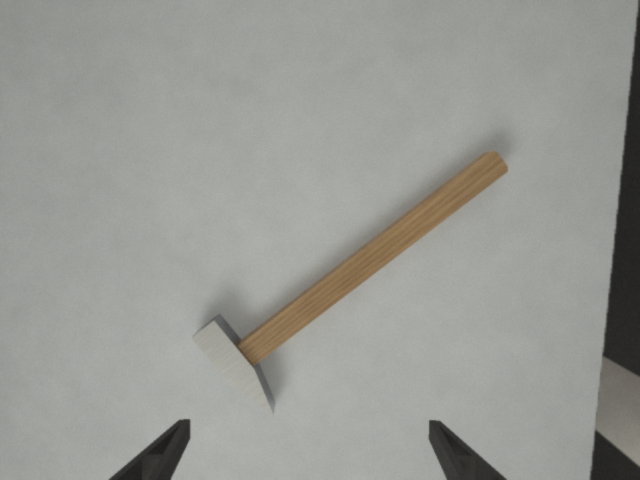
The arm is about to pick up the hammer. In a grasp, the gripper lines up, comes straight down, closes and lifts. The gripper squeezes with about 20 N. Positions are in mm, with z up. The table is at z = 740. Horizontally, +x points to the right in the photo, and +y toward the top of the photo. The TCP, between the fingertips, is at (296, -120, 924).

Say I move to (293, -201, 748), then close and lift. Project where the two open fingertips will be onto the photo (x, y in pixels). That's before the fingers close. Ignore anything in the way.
(250, 415) and (363, 415)

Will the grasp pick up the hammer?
No
